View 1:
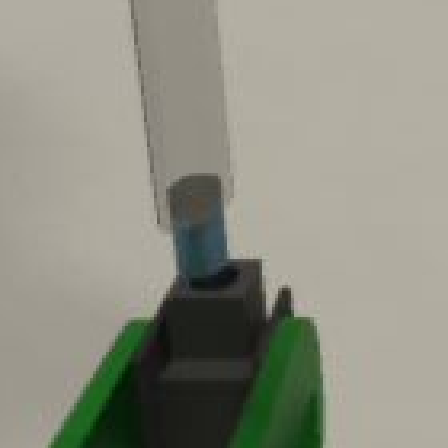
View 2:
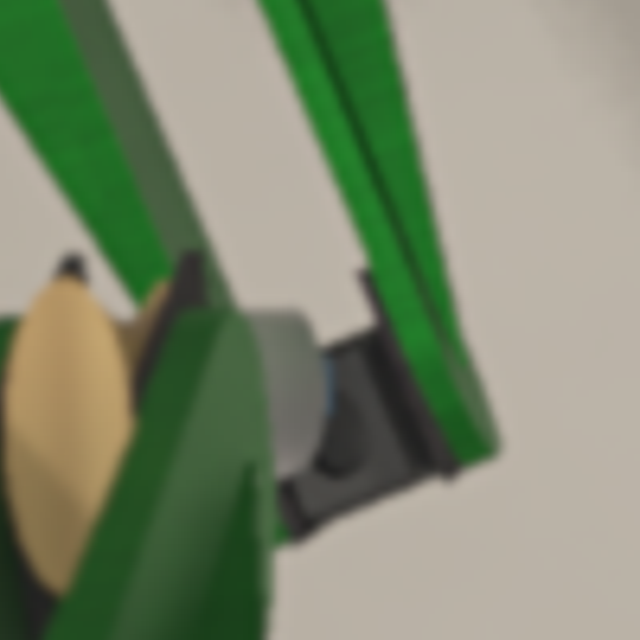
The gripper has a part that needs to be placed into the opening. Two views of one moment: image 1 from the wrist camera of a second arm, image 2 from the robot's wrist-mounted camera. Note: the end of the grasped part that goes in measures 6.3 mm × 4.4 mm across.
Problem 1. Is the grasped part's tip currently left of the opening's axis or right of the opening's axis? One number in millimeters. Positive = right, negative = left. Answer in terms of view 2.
-1.7
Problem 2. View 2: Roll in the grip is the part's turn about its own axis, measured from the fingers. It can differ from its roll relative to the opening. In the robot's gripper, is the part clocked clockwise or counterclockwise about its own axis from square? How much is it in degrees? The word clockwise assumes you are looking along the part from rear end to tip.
0 degrees
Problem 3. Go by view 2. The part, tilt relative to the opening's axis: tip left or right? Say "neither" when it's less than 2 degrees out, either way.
neither
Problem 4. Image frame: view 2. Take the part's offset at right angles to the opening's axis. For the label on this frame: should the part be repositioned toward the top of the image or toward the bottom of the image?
Bottom
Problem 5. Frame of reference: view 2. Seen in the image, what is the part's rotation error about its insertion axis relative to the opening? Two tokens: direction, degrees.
clockwise 21
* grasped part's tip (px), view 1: [203, 266]
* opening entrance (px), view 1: [214, 278]
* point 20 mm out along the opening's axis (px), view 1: [194, 104]
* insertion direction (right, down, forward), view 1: [0.01, 0.91, 0.41]
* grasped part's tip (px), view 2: [306, 385]
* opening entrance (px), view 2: [333, 433]
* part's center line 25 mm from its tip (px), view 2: [248, 398]
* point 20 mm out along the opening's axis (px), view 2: [297, 453]
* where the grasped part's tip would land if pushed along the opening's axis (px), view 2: [311, 383]
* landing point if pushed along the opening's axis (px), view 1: [206, 294]
